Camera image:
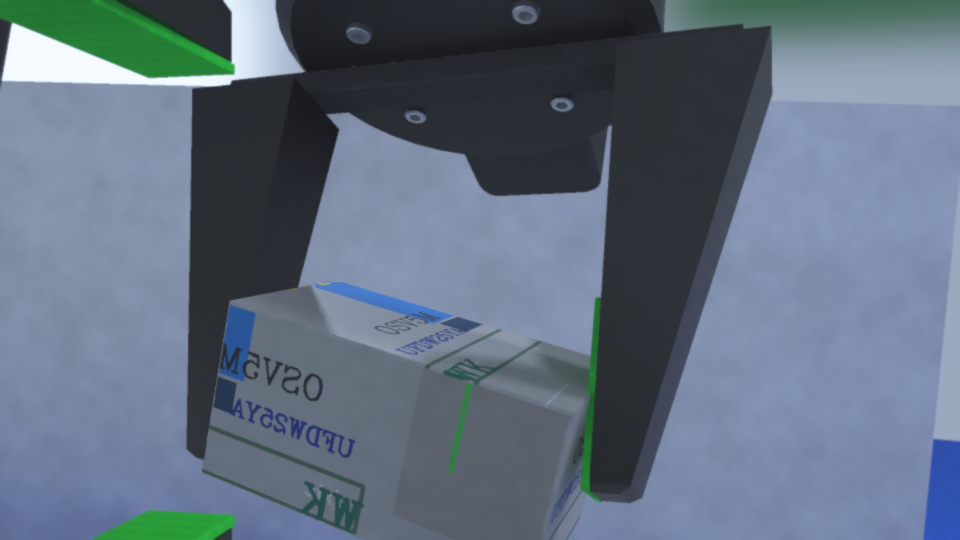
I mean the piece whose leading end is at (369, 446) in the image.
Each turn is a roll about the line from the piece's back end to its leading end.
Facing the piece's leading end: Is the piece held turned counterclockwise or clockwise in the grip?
clockwise
